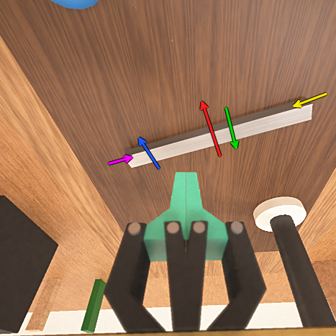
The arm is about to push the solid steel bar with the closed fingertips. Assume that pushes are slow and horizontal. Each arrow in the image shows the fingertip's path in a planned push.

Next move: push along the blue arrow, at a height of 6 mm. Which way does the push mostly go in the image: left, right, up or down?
up

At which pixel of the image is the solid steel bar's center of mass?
(210, 136)

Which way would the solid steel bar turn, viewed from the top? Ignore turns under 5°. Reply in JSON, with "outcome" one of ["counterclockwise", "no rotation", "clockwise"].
{"outcome": "clockwise"}
